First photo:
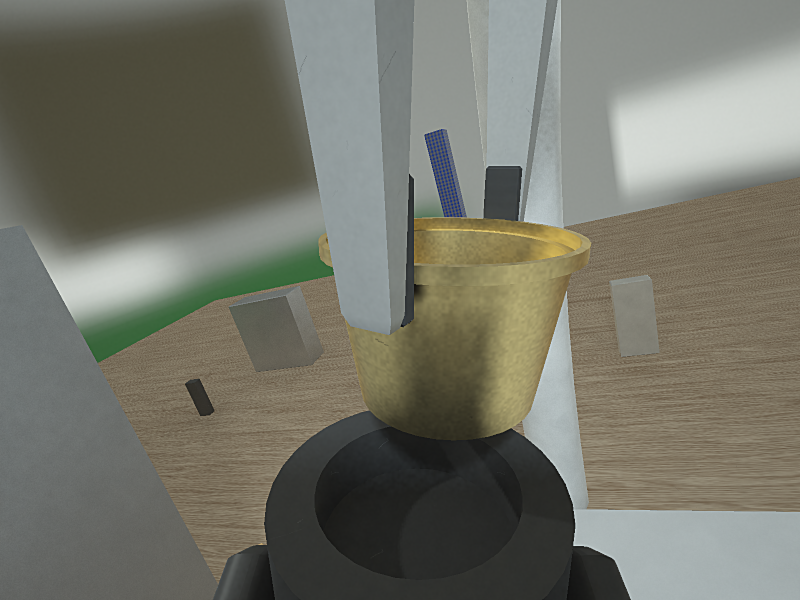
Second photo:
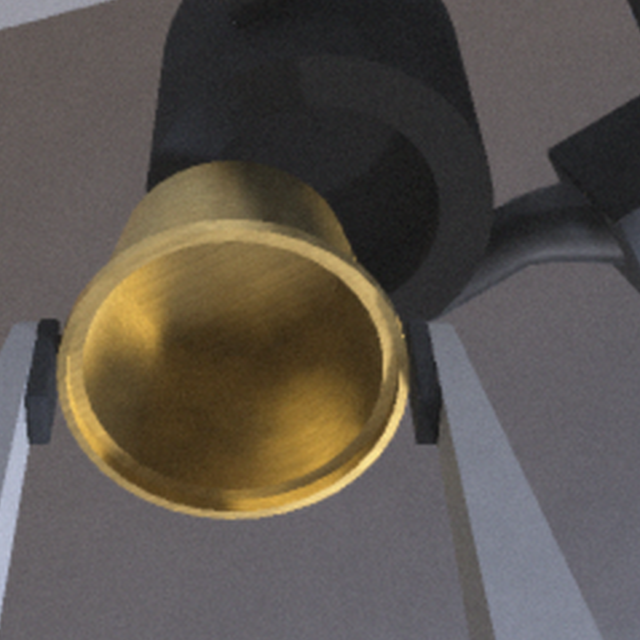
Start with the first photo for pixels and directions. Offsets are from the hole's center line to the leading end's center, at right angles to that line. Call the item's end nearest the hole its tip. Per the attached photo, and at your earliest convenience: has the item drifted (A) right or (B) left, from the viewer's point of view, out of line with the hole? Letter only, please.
A
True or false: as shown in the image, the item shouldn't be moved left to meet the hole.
False
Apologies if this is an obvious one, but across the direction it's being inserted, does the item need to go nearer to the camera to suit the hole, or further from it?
nearer
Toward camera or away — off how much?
9.4 mm away from the camera.
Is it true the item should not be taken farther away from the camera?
Yes
